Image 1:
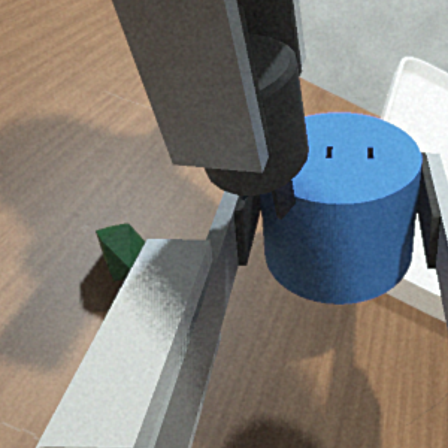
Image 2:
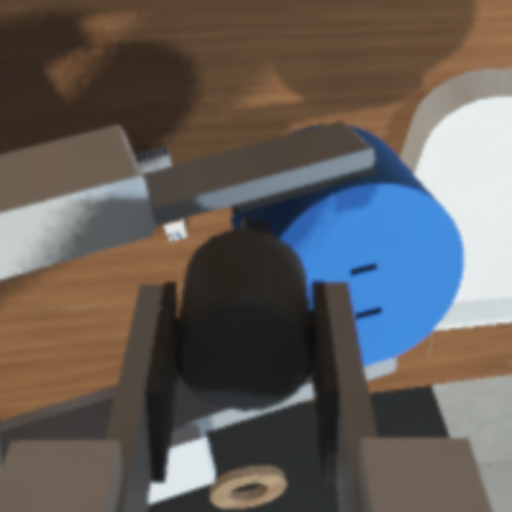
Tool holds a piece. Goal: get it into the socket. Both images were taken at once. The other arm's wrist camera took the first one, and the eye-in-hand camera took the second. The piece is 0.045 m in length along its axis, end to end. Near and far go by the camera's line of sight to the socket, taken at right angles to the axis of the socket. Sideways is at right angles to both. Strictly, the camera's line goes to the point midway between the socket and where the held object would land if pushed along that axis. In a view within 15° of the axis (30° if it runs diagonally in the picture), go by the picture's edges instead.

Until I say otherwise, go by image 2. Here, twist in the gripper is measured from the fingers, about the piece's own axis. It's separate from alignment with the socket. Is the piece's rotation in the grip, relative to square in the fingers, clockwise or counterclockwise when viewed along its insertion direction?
Clockwise

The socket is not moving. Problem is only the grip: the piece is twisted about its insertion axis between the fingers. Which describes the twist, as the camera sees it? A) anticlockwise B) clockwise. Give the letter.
B

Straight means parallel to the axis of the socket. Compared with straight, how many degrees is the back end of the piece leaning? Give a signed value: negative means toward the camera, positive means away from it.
-7°

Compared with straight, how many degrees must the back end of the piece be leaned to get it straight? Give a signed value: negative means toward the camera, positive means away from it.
+7°

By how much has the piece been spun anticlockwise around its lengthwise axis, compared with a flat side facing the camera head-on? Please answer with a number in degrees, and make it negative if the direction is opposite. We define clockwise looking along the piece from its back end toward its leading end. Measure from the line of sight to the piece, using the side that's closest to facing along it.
-21

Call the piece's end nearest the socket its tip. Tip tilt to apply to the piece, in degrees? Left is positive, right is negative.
+10°

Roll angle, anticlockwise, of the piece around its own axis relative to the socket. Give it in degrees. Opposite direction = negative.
-32

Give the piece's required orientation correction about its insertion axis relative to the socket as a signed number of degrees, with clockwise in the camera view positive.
-32°

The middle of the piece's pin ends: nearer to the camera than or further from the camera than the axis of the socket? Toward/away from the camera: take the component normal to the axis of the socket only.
Nearer

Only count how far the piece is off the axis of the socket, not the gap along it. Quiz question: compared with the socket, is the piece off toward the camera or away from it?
Toward it
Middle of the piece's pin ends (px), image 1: (267, 201)
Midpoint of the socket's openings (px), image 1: (349, 152)
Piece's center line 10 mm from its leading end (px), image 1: (262, 176)
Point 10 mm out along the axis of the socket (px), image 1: (350, 124)
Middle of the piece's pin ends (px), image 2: (246, 244)
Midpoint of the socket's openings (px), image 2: (366, 291)
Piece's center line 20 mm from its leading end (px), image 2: (245, 289)
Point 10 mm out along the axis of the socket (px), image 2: (380, 313)
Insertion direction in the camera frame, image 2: [-0.22, -0.44, 0.87]
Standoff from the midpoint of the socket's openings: 1 mm
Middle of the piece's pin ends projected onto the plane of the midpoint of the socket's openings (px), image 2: (244, 242)
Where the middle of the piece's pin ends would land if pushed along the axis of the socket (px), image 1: (268, 205)
